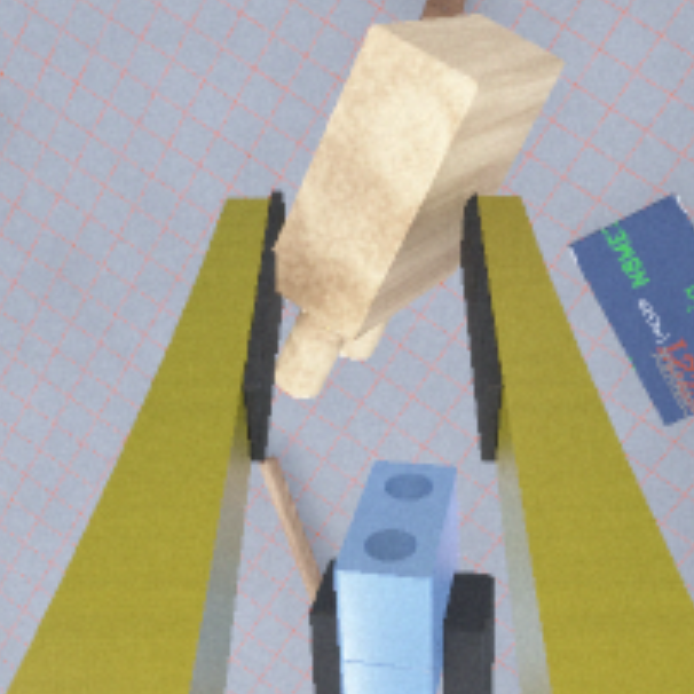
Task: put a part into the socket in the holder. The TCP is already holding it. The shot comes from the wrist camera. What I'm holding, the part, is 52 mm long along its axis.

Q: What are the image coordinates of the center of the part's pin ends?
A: (323,364)
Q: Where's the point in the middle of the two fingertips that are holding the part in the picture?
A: (373,225)
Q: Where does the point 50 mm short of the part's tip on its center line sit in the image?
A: (473,54)
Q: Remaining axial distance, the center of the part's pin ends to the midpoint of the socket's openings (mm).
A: 31.1 mm
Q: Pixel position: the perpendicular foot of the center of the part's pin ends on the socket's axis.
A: (393,338)
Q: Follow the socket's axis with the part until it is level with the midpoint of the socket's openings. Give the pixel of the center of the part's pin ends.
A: (334,546)
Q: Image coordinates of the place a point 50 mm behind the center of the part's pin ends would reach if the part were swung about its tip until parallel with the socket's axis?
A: (301,14)
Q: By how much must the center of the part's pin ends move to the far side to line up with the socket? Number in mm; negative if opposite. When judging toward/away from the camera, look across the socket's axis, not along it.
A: 7.7
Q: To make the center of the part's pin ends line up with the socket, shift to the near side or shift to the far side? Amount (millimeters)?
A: far side, 7.7 mm
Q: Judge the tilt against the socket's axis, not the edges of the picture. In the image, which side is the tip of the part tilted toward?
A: Left
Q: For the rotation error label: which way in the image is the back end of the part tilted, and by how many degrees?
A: Right, 25°
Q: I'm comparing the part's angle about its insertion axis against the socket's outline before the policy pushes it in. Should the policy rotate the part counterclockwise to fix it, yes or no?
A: Yes.
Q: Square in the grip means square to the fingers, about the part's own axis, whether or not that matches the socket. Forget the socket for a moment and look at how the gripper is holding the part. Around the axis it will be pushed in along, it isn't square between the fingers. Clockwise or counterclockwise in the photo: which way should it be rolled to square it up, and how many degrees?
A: counterclockwise, 28 degrees
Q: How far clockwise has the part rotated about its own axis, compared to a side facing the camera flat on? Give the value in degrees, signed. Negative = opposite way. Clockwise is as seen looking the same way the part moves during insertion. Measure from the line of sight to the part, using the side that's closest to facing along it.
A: 17
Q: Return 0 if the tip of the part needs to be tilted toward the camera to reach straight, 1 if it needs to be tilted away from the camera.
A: 0
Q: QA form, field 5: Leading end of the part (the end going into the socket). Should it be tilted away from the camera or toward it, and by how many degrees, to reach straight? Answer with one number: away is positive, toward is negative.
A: -7°
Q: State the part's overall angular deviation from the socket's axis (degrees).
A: 26 degrees
